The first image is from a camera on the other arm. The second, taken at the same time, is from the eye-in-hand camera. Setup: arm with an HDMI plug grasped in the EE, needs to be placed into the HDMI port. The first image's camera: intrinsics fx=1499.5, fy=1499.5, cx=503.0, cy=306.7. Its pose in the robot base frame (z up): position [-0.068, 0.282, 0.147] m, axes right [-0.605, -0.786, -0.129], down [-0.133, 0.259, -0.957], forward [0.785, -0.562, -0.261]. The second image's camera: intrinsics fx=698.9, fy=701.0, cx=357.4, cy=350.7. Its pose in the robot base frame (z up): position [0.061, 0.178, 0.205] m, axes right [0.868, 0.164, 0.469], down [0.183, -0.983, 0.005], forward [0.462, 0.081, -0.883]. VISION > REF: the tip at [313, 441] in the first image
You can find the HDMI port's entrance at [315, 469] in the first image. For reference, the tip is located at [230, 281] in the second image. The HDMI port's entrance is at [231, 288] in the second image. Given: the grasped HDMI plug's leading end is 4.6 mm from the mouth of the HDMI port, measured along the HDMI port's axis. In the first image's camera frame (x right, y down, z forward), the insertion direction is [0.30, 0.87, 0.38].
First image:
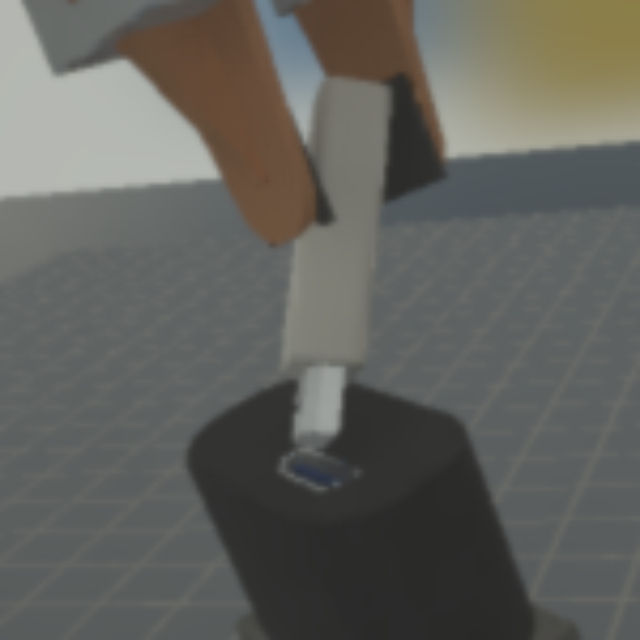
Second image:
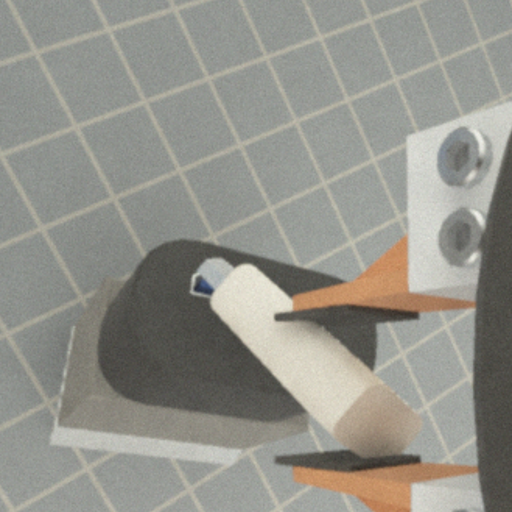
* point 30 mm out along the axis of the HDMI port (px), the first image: [229, 267]
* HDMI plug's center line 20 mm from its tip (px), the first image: [329, 291]
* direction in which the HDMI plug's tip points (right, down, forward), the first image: [-0.08, 0.97, -0.23]
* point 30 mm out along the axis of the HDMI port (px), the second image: [299, 230]
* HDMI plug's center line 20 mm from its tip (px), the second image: [283, 334]
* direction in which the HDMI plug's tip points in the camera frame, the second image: [-0.56, -0.49, 0.67]
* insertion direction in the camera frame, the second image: [-0.49, 0.22, 0.84]
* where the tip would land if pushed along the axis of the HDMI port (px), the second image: [221, 289]
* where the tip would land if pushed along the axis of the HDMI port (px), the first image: [325, 470]
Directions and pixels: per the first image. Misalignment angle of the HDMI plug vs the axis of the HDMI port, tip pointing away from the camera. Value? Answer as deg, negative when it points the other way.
-33
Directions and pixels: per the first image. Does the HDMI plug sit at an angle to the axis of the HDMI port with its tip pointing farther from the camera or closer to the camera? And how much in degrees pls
33 degrees closer
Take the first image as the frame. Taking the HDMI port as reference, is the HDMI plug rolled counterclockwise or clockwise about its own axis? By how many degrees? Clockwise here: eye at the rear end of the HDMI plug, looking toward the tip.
22 degrees clockwise
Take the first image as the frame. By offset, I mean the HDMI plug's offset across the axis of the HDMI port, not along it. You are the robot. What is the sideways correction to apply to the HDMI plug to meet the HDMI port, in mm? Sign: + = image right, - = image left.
-1.2 mm
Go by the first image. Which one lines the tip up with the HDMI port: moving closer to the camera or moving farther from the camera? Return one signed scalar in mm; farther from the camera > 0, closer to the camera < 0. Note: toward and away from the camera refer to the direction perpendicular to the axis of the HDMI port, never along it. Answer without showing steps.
1.5
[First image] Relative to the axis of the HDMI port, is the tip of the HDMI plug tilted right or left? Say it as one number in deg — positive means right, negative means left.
-29
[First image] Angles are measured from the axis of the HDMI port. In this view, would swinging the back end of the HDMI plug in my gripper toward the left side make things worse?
No
